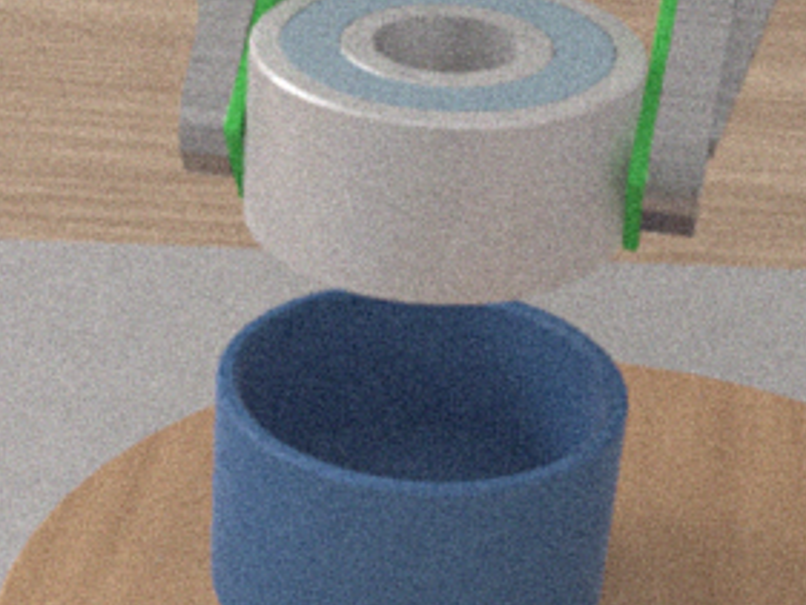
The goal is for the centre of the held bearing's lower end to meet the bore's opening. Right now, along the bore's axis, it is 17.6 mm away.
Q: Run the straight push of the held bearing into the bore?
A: Yes. It's lined up and straight, so guide it straight in.
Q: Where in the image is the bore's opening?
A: (420, 377)
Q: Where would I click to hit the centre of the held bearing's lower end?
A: (431, 213)
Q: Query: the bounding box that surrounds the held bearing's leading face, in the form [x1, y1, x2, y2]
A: [244, 134, 622, 303]
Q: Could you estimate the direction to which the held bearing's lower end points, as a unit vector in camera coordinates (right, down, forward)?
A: [0.01, 0.83, 0.56]
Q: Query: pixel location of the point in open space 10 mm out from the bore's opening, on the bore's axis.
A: (428, 286)
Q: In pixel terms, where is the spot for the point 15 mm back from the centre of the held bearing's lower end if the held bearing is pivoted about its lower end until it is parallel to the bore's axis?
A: (444, 60)
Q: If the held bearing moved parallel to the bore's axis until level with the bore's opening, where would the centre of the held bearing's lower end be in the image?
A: (417, 377)
